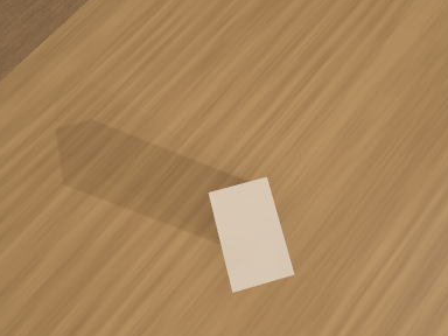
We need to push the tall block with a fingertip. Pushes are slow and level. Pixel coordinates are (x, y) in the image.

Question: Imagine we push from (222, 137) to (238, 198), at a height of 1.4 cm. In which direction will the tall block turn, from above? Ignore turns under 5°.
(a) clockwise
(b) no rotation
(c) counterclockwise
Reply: b
